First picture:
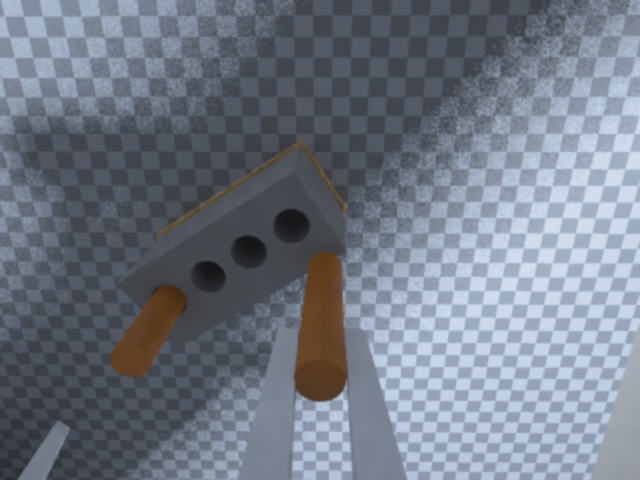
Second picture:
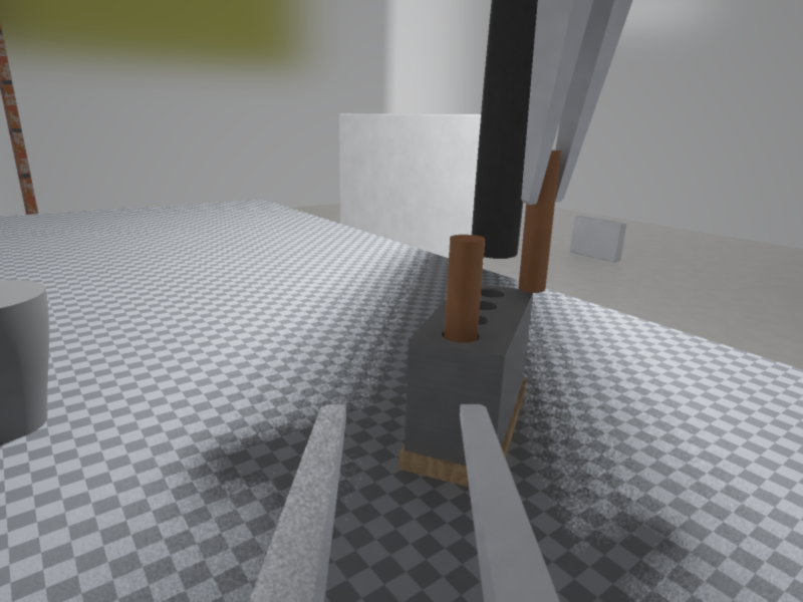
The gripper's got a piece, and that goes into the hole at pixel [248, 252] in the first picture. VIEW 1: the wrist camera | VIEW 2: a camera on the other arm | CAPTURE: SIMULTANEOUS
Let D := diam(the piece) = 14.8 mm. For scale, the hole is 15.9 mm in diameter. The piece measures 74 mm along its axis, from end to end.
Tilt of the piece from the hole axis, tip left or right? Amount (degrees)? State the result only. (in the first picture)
1° right
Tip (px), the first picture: [324, 267]
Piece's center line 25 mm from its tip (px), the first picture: [323, 295]
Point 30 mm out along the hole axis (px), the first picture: [235, 284]
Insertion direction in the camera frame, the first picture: [0.01, -0.37, 0.93]
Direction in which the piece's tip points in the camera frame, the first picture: [0.03, -0.37, 0.93]
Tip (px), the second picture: [531, 288]
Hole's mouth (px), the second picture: [481, 304]
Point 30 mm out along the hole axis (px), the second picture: [486, 249]
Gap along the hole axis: 5 mm
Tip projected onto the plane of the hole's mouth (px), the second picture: [530, 296]
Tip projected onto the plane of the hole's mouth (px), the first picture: [324, 263]
